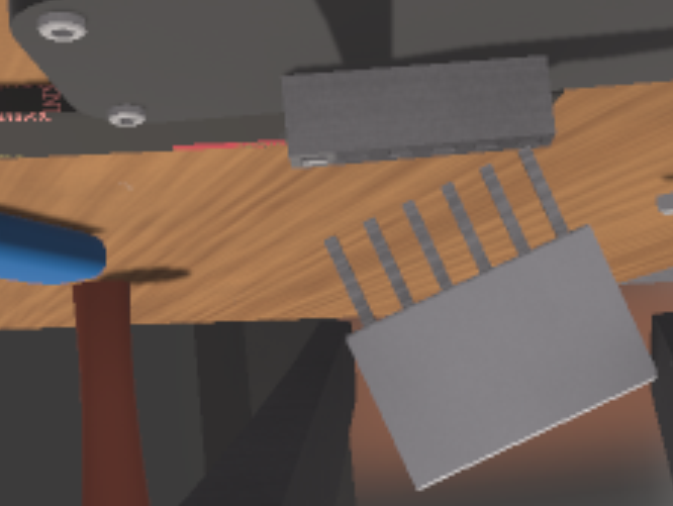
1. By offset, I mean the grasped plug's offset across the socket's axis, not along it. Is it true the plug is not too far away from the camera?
No
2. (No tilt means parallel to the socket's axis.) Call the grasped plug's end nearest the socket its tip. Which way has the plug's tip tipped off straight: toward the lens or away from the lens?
Toward the lens, by 9°.
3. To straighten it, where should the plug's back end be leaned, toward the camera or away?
It should be leaned toward the camera.
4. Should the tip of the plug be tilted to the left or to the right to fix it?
The tip should be tilted to the right.
